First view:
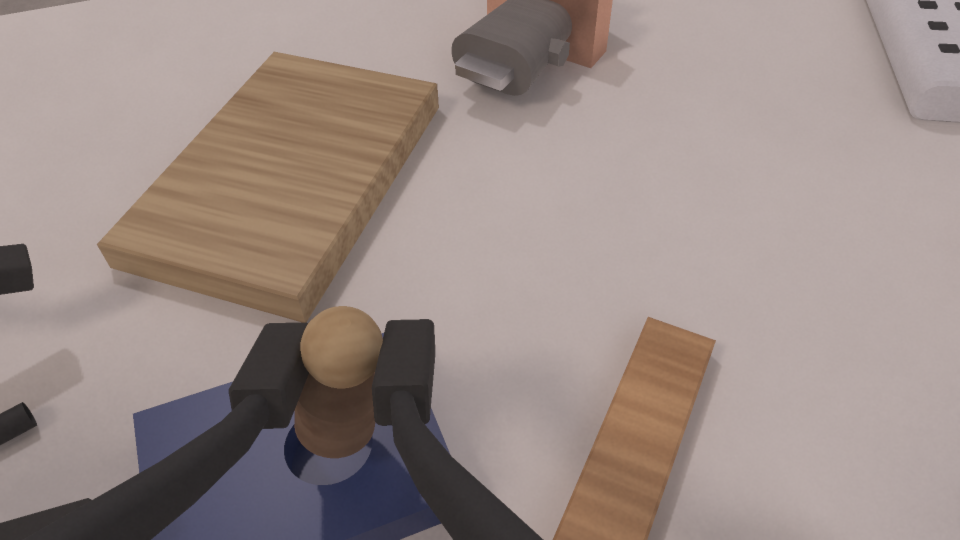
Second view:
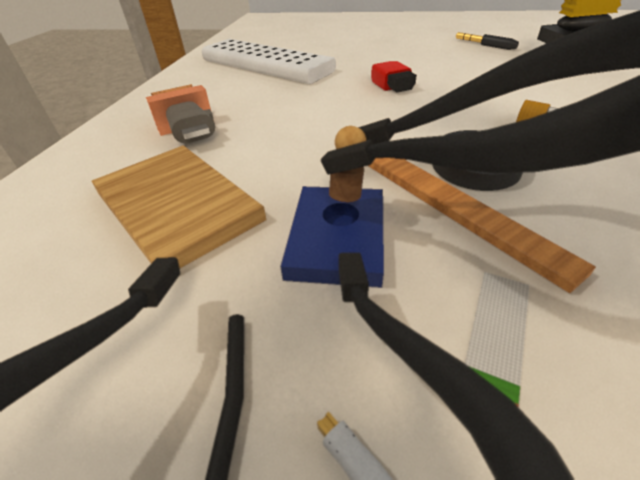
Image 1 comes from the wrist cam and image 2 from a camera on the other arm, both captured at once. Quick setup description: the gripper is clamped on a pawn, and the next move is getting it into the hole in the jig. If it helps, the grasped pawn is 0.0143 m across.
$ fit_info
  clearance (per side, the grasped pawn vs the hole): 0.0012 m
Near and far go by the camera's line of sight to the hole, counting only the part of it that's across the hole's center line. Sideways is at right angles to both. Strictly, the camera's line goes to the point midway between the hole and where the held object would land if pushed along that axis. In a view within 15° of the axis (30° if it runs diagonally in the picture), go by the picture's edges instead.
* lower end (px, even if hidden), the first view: (335, 423)
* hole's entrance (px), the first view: (328, 443)
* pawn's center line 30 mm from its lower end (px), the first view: (344, 324)
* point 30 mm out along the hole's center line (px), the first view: (297, 352)
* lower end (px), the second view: (344, 195)
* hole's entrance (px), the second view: (340, 214)
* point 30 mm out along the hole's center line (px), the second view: (340, 155)
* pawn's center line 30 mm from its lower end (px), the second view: (351, 127)
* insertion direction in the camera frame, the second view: [0.04, 0.74, 0.67]
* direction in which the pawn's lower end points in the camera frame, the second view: [-0.06, 0.85, 0.52]
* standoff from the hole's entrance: 8.8 mm
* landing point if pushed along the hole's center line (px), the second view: (344, 210)
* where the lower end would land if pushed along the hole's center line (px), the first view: (342, 446)

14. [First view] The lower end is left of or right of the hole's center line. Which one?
right

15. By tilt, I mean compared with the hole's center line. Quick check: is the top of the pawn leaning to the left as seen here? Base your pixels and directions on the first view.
No.

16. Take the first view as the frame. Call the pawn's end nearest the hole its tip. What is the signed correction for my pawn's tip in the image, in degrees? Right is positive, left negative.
11°

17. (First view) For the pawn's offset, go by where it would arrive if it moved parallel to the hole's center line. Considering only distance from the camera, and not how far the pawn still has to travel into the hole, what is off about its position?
It is too close to the camera

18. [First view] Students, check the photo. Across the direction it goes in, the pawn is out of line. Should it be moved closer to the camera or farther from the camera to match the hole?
Farther
